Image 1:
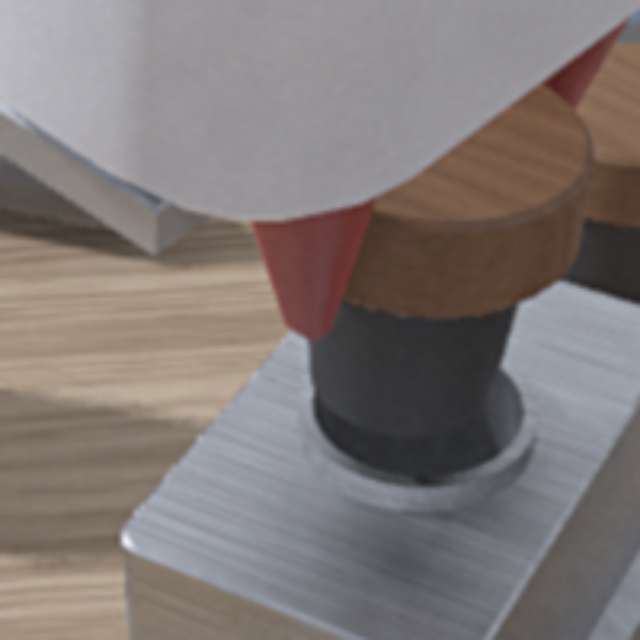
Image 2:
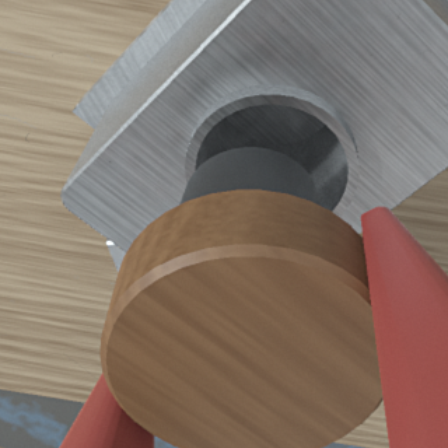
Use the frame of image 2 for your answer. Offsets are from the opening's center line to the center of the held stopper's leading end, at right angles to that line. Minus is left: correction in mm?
3 mm
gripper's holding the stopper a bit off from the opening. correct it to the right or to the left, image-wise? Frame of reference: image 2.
to the right
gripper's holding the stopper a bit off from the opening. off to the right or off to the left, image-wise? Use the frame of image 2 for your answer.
to the left
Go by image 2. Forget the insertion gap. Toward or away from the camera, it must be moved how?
Toward the camera
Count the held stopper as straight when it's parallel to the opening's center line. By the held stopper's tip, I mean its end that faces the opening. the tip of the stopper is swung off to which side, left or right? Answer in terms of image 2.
left
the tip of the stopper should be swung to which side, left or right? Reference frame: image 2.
right
